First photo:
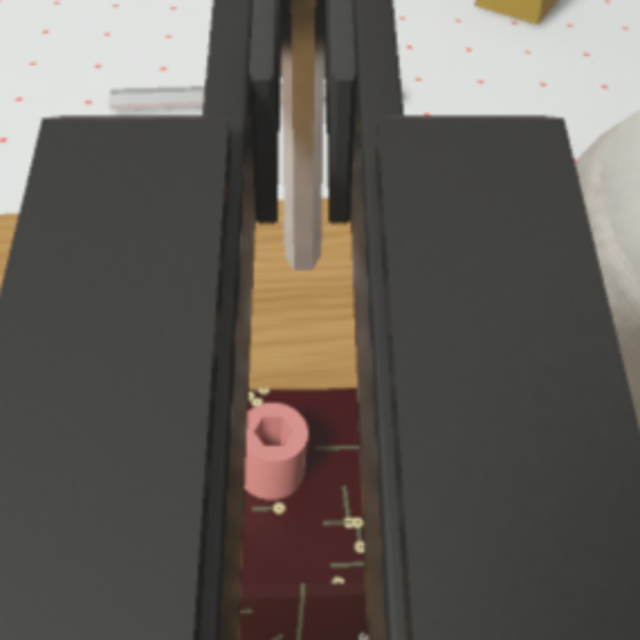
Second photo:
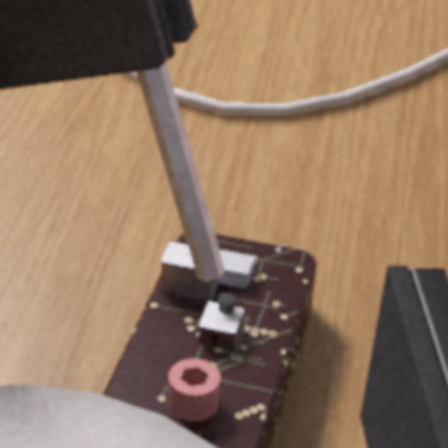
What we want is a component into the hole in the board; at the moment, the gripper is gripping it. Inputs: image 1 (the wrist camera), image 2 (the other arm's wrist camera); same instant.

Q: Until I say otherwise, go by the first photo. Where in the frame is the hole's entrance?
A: (273, 431)
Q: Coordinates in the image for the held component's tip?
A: (303, 256)
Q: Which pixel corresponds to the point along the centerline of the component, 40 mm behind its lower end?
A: (303, 51)
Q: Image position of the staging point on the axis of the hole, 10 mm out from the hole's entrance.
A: (277, 374)
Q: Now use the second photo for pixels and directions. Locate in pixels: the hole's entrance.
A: (194, 376)
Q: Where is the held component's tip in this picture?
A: (211, 275)
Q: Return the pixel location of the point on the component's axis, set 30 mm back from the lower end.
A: (164, 112)
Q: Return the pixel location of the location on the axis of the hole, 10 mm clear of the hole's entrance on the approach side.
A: (196, 336)
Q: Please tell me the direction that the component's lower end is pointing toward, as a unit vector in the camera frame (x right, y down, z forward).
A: [0.27, 0.86, 0.43]
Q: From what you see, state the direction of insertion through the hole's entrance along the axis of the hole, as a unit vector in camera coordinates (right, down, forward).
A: [0.01, 0.79, 0.61]
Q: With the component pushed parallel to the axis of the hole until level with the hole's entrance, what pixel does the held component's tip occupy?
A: (205, 388)
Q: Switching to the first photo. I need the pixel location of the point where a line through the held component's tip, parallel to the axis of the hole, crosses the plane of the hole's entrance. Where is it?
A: (289, 414)
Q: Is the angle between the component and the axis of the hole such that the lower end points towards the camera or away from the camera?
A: away
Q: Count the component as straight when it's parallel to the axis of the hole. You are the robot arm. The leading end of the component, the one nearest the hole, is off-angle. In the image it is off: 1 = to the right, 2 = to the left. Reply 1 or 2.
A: 1
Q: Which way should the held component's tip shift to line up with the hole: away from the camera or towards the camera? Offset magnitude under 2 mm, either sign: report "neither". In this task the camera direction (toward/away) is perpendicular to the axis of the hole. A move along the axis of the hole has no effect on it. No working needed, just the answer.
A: towards
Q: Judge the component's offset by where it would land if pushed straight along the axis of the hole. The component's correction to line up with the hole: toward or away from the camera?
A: Toward
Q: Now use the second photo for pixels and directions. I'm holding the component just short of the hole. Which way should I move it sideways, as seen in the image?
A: Left.
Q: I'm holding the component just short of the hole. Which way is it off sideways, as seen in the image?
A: Right.
